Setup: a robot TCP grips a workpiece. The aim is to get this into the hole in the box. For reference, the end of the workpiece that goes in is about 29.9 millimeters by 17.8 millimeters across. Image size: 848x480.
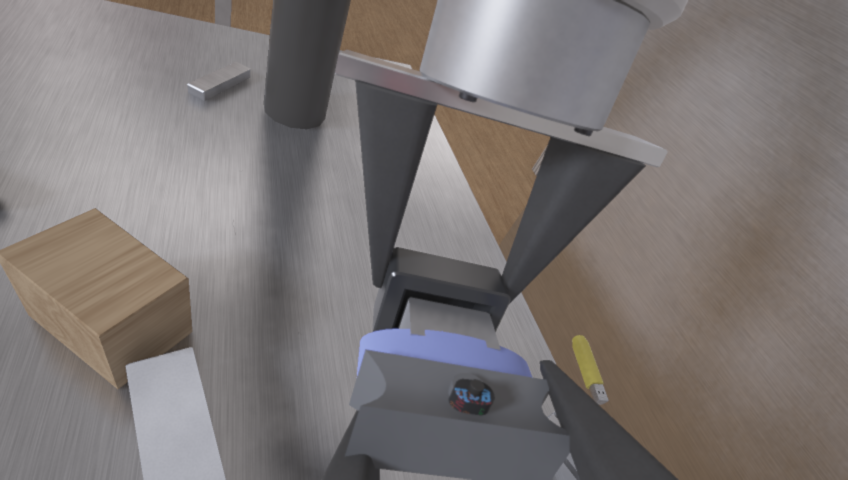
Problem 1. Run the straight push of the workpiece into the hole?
Yes. It's lined up and straight, so guide it straight in.

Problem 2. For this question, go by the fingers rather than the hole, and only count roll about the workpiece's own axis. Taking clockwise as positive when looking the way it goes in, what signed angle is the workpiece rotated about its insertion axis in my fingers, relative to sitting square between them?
26°

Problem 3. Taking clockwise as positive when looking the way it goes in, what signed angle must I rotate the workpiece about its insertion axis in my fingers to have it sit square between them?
-26°

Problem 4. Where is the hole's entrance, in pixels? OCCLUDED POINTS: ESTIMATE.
[441, 321]

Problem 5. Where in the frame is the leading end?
[442, 323]

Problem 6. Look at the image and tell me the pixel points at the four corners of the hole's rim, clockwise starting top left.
[406, 291], [492, 308], [474, 348], [392, 334]

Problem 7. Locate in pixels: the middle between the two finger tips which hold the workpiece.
[458, 379]

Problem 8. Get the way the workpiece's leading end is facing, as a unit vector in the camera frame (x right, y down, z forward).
[-0.06, -0.48, 0.87]

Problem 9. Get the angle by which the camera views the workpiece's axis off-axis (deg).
40°

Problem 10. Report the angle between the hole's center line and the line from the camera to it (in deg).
40°

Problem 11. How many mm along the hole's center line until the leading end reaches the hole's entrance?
1 mm

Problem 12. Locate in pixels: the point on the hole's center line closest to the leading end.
[442, 322]

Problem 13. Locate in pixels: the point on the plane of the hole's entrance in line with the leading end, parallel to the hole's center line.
[441, 321]
